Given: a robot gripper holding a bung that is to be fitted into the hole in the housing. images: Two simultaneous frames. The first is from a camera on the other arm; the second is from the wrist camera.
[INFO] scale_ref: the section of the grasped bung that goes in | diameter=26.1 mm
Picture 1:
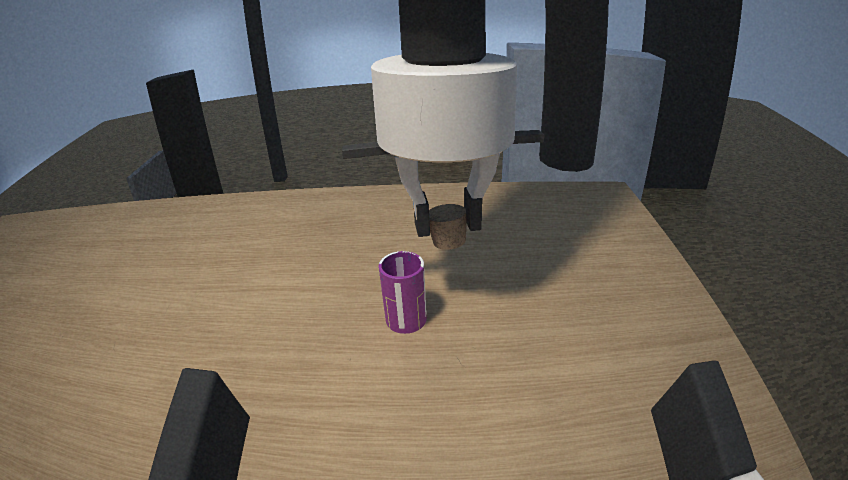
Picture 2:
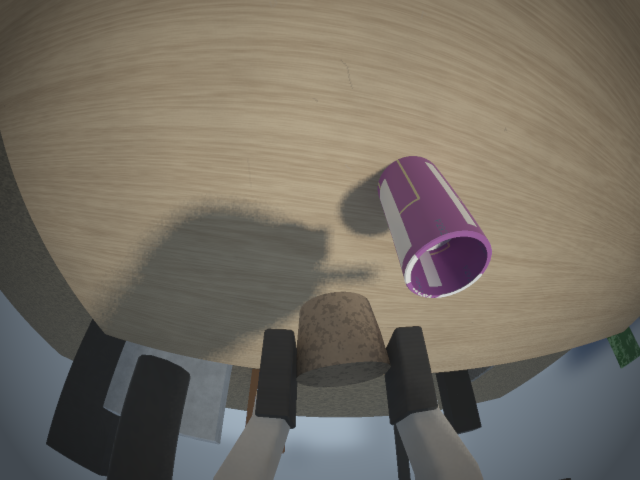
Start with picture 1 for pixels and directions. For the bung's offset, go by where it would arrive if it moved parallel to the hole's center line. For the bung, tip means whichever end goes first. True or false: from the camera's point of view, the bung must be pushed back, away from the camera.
False
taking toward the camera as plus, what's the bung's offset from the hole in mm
-20 mm
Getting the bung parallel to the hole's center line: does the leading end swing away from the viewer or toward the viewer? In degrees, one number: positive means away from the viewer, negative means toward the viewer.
5
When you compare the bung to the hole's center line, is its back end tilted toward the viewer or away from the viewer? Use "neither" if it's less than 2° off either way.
Away
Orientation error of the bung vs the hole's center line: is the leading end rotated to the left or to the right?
Right
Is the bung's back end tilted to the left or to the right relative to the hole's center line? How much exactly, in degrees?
Left, 6°
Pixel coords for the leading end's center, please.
(449, 241)
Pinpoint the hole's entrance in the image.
(401, 264)
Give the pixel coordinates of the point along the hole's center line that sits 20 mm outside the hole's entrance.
(399, 239)
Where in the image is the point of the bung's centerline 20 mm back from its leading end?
(446, 215)
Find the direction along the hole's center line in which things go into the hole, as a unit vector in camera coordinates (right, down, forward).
[0.04, 0.83, 0.56]
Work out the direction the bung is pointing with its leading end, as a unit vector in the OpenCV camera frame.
[0.14, 0.87, 0.48]
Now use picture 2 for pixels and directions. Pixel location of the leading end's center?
(335, 310)
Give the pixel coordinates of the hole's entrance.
(450, 269)
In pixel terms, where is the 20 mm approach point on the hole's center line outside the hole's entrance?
(471, 321)
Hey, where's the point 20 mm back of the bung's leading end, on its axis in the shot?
(343, 368)
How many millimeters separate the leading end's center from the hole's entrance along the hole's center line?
3 mm
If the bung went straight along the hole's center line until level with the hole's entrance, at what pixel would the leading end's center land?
(334, 303)
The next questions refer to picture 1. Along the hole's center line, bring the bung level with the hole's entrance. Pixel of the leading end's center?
(449, 244)
